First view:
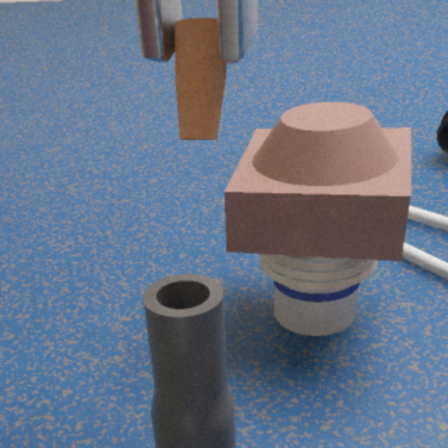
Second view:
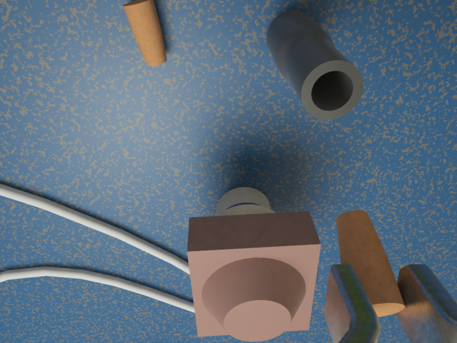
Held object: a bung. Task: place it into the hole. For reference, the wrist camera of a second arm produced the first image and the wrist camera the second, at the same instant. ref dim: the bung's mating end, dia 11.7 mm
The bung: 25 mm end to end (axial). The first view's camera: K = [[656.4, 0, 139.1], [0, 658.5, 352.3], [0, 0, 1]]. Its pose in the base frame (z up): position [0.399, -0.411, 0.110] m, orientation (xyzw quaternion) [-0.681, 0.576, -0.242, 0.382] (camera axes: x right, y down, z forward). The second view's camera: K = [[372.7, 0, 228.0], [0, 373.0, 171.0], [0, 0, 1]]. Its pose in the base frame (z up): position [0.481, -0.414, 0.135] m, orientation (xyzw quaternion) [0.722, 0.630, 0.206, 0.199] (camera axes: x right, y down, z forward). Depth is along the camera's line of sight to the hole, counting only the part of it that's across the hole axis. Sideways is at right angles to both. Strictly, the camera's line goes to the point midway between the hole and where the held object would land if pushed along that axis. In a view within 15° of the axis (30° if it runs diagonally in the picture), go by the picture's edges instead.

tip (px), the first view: (198, 139)
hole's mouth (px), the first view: (182, 294)
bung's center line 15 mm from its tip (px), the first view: (200, 71)
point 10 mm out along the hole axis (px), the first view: (179, 255)
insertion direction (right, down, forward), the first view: [0.11, 0.80, 0.59]
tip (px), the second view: (351, 217)
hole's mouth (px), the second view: (332, 91)
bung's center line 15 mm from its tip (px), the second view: (366, 269)
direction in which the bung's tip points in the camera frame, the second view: [-0.05, -0.81, 0.59]
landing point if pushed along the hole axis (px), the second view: (326, 167)
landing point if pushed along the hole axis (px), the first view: (204, 239)
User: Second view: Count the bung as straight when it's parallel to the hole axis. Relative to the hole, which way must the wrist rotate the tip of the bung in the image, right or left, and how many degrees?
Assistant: Left, 11 degrees
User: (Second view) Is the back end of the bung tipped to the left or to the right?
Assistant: left
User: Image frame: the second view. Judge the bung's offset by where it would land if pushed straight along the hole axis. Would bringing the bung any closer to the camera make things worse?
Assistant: No
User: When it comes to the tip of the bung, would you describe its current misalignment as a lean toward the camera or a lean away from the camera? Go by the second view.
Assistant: Toward
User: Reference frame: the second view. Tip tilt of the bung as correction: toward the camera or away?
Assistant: As correction, the tip should be tilted 18° away from the camera.
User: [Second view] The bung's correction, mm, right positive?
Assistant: 13 mm
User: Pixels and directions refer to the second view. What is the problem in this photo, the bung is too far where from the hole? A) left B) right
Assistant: A
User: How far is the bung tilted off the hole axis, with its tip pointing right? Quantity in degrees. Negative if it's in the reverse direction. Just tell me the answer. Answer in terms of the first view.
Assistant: -6
